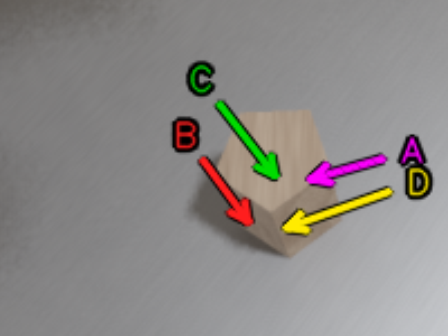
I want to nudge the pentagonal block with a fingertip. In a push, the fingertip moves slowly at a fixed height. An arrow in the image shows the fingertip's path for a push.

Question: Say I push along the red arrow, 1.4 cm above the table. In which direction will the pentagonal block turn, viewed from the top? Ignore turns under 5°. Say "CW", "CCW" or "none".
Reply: CCW
